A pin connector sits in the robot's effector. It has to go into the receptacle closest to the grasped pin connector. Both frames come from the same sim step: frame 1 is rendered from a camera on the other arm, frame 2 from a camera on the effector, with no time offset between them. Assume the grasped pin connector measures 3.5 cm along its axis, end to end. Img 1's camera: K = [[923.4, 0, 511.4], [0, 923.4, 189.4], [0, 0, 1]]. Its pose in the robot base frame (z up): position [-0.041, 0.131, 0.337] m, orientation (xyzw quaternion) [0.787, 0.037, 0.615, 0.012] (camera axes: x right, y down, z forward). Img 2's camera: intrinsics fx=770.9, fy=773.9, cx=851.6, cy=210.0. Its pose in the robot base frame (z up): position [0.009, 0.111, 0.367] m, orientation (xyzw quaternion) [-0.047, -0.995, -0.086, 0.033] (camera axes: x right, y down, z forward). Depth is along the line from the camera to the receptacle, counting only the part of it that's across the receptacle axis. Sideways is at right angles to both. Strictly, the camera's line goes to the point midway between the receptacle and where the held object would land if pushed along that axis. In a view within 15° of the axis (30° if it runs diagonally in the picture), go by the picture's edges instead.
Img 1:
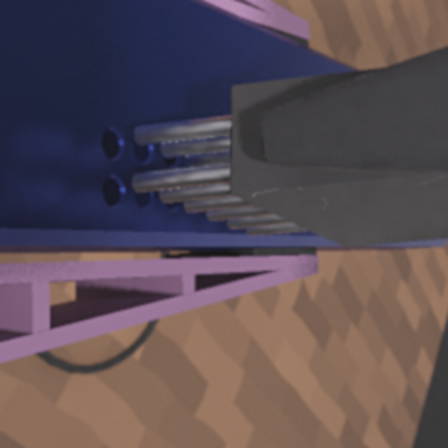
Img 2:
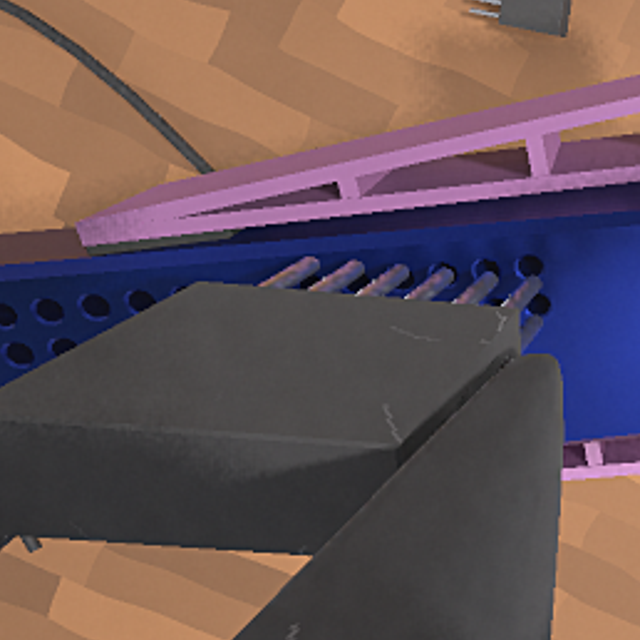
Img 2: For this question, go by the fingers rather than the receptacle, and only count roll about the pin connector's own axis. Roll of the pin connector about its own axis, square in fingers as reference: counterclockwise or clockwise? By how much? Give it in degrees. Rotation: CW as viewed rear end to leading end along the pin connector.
clockwise, 9°
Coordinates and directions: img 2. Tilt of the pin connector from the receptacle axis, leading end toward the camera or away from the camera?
toward
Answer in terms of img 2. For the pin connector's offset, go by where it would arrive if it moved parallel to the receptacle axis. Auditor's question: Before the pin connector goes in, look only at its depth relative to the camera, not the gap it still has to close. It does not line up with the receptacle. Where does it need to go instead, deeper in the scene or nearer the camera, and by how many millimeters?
Deeper in the scene, 2.0 mm
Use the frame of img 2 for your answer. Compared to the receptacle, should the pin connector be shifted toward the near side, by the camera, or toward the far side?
Toward the far side, 2.0 mm.
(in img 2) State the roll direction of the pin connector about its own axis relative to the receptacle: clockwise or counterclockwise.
clockwise
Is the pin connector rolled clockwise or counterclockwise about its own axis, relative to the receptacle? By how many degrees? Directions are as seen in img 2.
clockwise, 9°
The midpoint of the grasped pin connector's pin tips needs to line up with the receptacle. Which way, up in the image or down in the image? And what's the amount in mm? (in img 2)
down, 0.4 mm
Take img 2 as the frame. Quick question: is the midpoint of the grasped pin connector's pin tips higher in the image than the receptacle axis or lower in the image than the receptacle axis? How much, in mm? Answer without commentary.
higher, 0.4 mm
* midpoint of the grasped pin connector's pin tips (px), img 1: (200, 187)
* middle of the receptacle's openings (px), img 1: (185, 176)
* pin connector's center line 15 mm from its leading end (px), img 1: (322, 174)
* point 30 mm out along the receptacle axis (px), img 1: (421, 155)
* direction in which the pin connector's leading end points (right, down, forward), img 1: [-0.98, 0.10, 0.16]
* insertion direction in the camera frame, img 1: [-0.97, 0.07, 0.25]
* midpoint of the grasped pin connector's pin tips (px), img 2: (424, 293)
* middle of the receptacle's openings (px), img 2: (426, 296)
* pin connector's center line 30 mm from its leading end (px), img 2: (236, 454)
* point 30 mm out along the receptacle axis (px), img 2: (276, 440)
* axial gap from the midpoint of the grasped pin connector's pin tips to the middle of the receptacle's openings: 2.9 mm
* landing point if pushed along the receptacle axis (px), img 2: (435, 283)
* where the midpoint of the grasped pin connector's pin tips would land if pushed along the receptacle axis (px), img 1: (178, 188)
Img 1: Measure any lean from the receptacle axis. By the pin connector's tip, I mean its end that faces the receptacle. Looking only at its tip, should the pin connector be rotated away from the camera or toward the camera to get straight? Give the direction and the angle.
Away from the camera, 5°
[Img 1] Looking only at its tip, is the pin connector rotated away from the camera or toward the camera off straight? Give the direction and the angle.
Toward the camera, 5°
